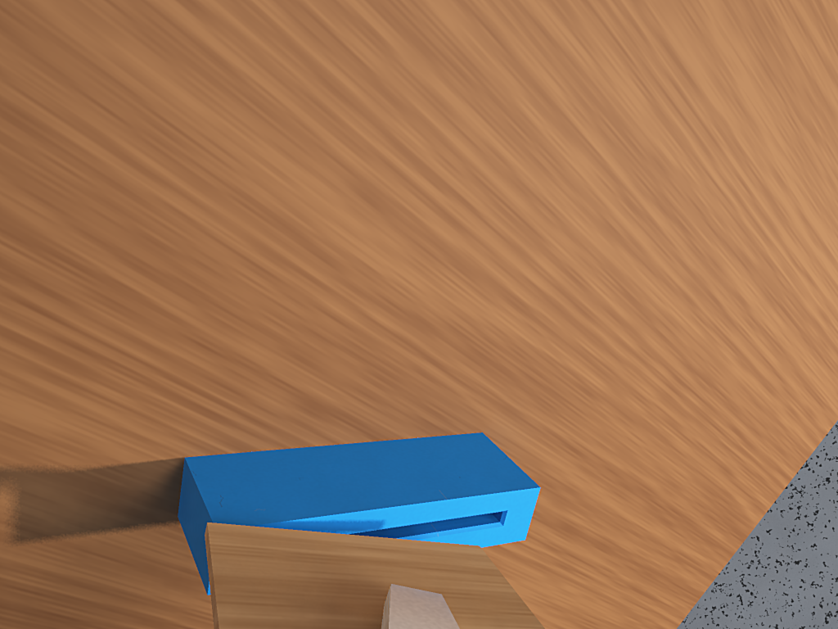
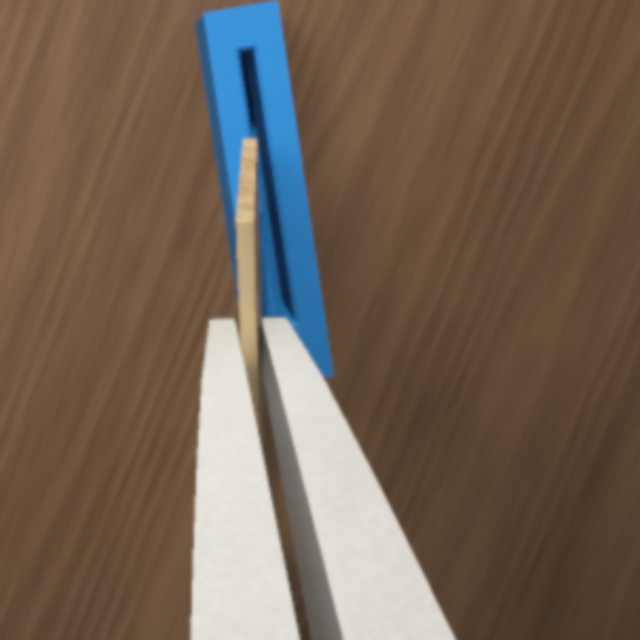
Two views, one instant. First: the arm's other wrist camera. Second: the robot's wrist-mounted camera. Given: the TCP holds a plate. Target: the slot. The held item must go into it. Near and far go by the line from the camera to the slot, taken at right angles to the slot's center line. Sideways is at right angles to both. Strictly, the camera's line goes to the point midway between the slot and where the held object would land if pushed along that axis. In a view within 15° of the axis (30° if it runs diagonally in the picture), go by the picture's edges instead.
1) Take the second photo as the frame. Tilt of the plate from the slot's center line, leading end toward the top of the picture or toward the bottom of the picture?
up
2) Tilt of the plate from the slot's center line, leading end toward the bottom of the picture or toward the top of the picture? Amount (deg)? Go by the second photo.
14° up
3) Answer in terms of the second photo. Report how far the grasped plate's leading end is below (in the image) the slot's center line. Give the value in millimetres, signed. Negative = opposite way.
+15.6
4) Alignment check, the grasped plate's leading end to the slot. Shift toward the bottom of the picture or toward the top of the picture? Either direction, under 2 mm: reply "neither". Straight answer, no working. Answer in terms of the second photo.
up
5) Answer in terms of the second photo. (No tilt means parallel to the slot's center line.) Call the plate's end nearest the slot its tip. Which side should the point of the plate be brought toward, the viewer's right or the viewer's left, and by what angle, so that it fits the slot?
The viewer's left, 8°
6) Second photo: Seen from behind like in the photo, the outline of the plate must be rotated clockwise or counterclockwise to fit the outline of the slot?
counterclockwise
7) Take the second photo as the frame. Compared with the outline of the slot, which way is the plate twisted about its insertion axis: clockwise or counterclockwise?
It's twisted clockwise.
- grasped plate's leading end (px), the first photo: (350, 540)
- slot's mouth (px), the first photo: (397, 534)
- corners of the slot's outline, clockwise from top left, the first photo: (274, 547), (504, 513), (501, 524), (272, 560)
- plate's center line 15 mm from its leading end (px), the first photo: (369, 580)
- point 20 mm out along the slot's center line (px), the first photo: (445, 599)
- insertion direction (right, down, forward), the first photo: [-0.47, -0.38, 0.80]
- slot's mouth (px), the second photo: (267, 188)
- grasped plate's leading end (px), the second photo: (253, 274)
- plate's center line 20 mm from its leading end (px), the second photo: (252, 330)
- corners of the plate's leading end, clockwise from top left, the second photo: (243, 138), (256, 138), (263, 397), (251, 396)
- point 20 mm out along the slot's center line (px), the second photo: (286, 202)
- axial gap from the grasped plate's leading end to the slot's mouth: 6.5 mm
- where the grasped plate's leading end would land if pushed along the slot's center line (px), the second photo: (249, 266)
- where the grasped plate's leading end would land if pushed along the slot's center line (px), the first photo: (336, 520)
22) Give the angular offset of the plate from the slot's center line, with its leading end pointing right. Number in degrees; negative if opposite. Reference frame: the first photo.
+3
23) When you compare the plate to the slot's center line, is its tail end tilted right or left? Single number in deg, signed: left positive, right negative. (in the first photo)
+3
